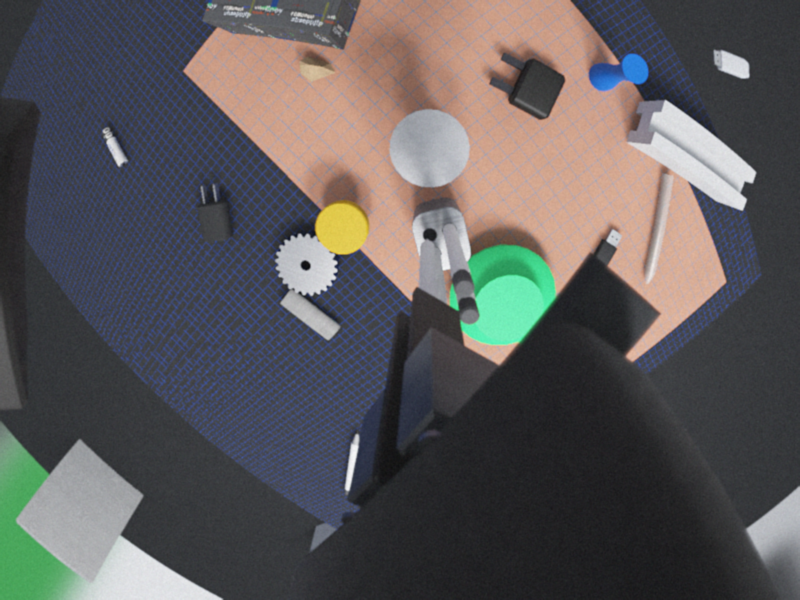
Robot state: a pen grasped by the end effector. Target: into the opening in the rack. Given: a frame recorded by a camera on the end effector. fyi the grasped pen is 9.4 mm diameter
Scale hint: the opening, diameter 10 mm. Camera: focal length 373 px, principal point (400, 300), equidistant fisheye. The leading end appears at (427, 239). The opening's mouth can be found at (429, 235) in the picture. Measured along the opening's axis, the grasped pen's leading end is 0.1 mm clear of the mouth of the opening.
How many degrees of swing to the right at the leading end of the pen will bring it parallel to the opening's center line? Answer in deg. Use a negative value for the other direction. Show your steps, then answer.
Leading end at (427, 239)
50 mm back along its center line: (427, 262)
If it were straight, that would be at (427, 262)
The difference has a component of 0.0 px to the left
At about 1.74 px/mm, that's 0.0 / 1.74 = 0.0 mm
Its back end leans asin(0.0 / 50) = 0° that way
Answer: 0

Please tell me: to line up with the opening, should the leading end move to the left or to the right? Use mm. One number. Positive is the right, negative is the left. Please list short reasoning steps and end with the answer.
Leading end at (427, 239), opening at (429, 235)
Gap along the axis ≈ 0.1 mm
Pushed straight in, it lands at (427, 239)
Its miss has a component of 2.9 px to the left
Scale that way ≈ 1.43 px/mm
Offset = 2.9 / 1.43 = 2.0 mm
Answer: 2.0

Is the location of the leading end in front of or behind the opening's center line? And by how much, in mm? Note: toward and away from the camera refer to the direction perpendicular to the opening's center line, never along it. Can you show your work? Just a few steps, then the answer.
Leading end at (427, 239), opening at (429, 235)
Gap along the axis ≈ 0.1 mm
Pushed straight in, it lands at (427, 239)
Its miss has a component of 3.8 px away from the viewer
Scale that way ≈ 1.37 px/mm
Offset = 3.8 / 1.37 = 2.8 mm
Answer: behind, 2.8 mm

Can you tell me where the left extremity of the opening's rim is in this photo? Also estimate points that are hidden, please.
(422, 235)

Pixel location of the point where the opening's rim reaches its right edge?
(436, 234)

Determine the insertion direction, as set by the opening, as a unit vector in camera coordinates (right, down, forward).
[0.06, -0.42, 0.91]

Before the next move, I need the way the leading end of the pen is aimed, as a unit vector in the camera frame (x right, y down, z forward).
[0.06, -0.42, 0.91]

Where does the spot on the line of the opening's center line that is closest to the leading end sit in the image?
(429, 235)
